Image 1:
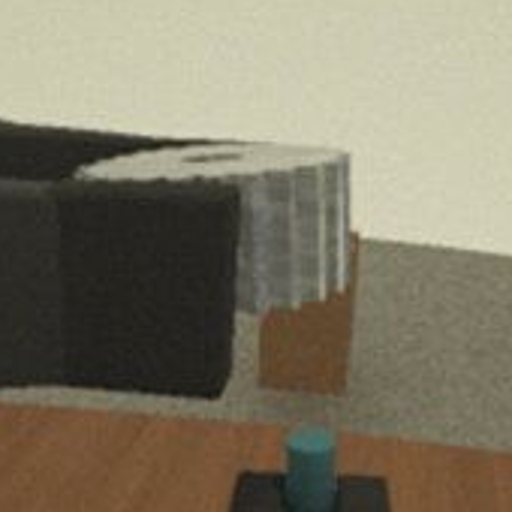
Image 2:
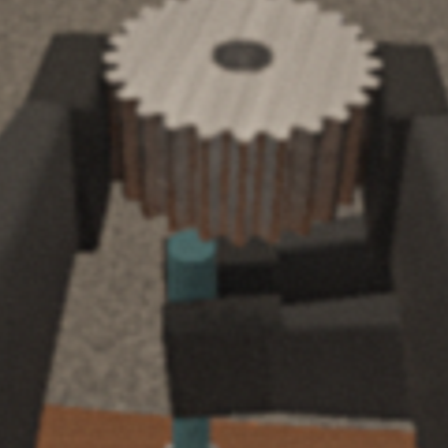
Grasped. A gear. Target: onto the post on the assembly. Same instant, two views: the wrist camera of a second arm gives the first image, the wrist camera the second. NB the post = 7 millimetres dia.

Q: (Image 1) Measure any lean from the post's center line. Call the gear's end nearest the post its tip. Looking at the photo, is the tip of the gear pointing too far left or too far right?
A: It's pointing too far right.

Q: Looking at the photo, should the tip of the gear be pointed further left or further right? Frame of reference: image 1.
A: It should be pointed further left.

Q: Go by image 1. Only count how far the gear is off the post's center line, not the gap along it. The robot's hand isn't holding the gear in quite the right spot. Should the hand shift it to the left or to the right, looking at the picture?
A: It should shift it to the right.

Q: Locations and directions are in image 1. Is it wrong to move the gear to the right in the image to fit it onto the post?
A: No

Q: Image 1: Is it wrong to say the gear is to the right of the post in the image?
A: Yes

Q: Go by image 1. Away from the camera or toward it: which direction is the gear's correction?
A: Away from the camera.

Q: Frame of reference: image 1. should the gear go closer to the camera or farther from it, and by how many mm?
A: farther from the camera, 4.9 mm

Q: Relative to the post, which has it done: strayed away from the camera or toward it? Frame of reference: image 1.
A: toward
